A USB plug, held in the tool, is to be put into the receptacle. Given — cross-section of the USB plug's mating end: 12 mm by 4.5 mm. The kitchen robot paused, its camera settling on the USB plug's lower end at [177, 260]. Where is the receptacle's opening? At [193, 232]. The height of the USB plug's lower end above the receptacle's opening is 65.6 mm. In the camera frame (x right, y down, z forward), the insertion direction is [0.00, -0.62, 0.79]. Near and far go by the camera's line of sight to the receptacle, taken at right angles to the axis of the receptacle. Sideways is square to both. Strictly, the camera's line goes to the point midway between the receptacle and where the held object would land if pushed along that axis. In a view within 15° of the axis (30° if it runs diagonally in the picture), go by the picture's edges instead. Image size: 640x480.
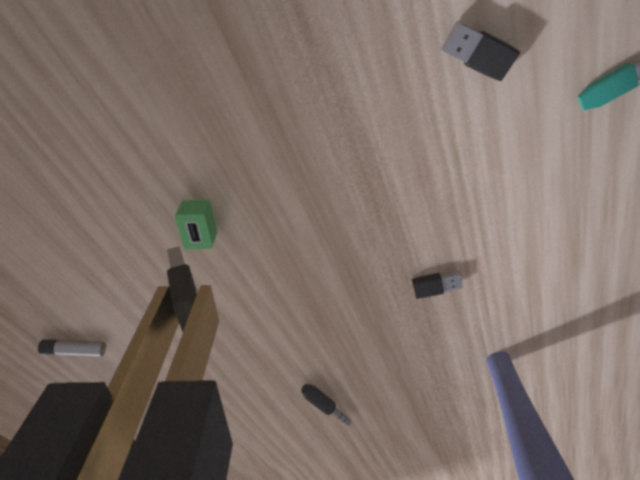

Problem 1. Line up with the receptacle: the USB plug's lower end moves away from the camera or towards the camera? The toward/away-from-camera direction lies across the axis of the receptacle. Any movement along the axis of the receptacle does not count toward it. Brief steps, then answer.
Tip at [177, 260], receptacle at [193, 232]
Gap along the axis ≈ 65.6 mm
Pushed straight in, it lands at [214, 171]
Its miss has a component of 63.9 px towards the camera
Scale that way ≈ 1.56 px/mm
Offset = 63.9 / 1.56 = 41.0 mm
Answer: Away
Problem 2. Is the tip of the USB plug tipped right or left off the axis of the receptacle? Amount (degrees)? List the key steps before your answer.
Tip at [177, 260]
20 mm back along its center line: [185, 296]
If it were straight, that would be at [160, 300]
The difference has a component of 21.6 px right
At about 3.19 px/mm, that's 21.6 / 3.19 = 6.8 mm
Its rear end leans asin(6.8 / 20) = 20° that way, so its tip points left
Answer: Left, 20 deg
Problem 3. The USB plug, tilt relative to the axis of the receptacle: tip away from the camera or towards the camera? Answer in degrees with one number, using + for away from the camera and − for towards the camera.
+12
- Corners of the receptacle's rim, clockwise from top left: [186, 223], [196, 222], [201, 241], [191, 241]
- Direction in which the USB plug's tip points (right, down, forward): [-0.39, -0.55, 0.74]
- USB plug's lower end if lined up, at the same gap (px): [155, 327]
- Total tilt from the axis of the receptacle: 23 deg
